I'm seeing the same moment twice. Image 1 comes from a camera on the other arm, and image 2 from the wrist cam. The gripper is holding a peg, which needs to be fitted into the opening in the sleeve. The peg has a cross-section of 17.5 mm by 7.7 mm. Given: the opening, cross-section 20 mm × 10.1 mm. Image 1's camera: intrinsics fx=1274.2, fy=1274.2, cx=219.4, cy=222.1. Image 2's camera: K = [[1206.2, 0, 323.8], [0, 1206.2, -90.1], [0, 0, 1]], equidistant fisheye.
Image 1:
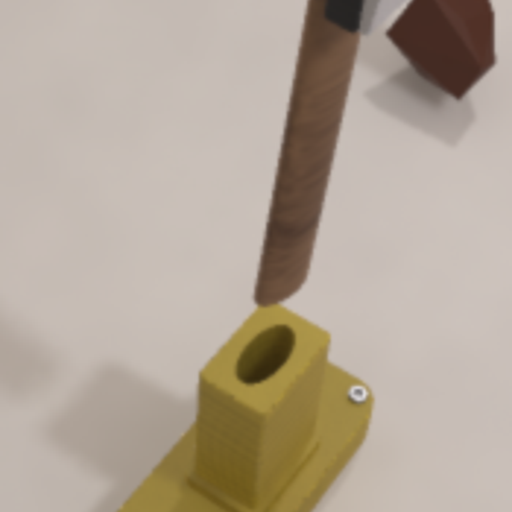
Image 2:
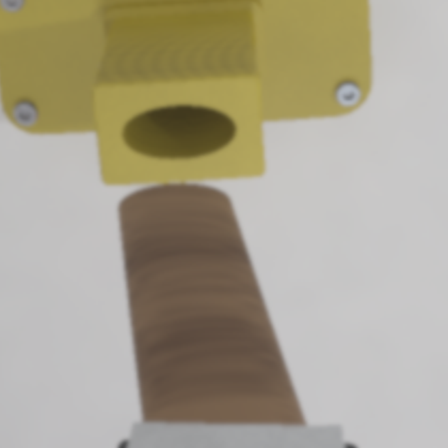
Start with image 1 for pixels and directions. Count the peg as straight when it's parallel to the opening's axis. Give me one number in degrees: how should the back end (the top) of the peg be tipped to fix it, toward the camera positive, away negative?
+6.2°

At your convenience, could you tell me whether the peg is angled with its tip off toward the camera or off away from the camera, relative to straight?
Toward

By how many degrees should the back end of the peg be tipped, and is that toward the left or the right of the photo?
3.3°, toward the left.

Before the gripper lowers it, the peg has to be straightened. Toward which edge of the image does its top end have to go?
Left

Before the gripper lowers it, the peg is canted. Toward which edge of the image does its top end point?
Right

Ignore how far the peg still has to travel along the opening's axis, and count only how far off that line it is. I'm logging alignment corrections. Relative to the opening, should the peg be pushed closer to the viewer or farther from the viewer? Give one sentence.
It should be pushed farther from the viewer.

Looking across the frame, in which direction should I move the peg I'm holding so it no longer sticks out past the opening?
To the left.

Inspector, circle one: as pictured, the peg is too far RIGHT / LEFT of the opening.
Right

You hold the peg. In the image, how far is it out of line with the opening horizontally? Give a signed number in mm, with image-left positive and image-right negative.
-2 mm

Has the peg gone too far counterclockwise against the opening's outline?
No

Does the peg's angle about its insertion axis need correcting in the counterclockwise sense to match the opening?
Yes.
